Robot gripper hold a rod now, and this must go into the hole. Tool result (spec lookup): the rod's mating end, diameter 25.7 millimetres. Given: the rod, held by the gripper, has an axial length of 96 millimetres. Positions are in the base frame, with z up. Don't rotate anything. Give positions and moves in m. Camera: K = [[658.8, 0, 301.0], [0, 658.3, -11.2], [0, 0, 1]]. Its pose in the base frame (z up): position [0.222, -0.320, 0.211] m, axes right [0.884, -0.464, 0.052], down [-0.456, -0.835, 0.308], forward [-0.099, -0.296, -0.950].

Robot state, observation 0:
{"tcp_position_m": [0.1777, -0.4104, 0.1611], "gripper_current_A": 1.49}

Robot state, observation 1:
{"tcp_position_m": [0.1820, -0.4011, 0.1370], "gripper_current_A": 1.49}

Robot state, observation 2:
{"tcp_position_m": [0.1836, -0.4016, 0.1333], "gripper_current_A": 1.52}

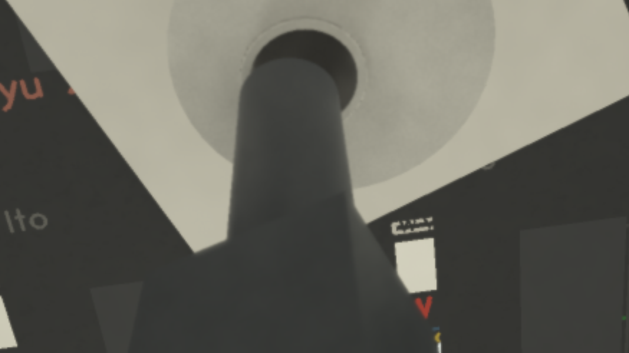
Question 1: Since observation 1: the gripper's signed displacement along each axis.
[0.0016, -0.0005, -0.0037]
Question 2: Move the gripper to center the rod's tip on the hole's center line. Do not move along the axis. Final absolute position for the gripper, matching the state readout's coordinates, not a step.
[0.1891, -0.3998, 0.1333]
